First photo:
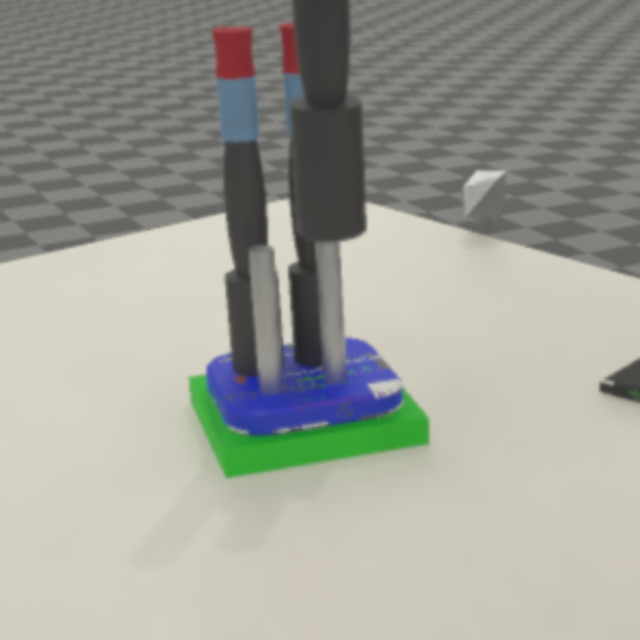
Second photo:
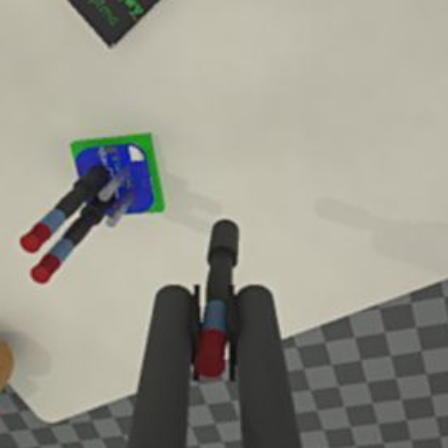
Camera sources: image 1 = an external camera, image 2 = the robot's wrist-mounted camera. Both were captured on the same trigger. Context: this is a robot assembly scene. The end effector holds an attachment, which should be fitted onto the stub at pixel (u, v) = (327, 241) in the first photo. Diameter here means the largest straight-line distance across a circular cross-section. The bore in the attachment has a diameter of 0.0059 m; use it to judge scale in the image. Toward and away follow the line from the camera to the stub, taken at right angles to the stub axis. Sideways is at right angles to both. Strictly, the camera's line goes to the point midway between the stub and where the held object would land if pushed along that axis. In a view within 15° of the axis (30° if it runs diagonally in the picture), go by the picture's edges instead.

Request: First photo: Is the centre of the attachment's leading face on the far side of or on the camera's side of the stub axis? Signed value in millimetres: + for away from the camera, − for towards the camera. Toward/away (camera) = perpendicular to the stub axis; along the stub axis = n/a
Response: -62.1
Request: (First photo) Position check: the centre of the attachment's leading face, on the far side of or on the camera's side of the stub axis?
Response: Camera's side
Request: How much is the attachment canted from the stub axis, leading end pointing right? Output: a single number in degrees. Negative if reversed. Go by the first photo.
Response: 0
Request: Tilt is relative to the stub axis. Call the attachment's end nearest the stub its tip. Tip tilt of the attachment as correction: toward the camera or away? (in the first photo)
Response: As correction, the tip should be tilted 3° toward the camera.
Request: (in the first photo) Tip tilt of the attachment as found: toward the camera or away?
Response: As found, the tip is tilted 3° away from the camera.
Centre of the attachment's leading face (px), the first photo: (332, 231)
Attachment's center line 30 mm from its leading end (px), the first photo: (323, 60)
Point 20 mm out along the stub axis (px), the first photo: (322, 152)
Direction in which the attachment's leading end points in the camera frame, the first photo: [0.01, 0.92, 0.39]
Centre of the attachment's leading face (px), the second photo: (225, 231)
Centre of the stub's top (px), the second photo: (104, 195)
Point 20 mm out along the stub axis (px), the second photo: (88, 213)
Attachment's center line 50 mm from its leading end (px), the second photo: (217, 302)
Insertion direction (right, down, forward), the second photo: [0.13, -0.36, 0.92]
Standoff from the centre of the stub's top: 19.5 mm
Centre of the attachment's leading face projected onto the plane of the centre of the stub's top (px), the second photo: (229, 211)
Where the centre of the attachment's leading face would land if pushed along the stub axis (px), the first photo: (338, 335)
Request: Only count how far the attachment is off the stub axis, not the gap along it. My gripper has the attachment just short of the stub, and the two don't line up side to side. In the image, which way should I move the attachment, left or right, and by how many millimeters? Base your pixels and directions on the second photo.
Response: Left, 57.1 mm
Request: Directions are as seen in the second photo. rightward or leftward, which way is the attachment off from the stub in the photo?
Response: rightward
